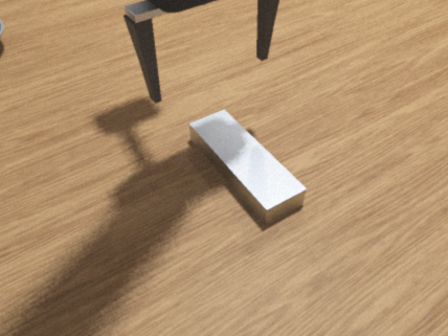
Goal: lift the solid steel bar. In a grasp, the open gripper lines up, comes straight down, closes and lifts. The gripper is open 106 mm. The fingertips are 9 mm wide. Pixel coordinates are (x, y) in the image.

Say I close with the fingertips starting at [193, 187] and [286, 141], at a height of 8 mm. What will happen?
It's held firmly, and lifts cleanly.
